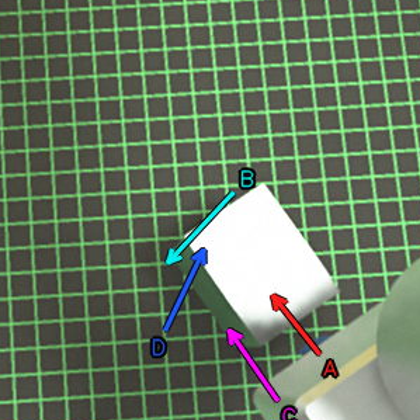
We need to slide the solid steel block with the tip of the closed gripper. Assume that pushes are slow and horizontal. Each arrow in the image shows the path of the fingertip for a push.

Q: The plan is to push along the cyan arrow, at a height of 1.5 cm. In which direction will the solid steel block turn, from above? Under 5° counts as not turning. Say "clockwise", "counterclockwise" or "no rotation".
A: counterclockwise
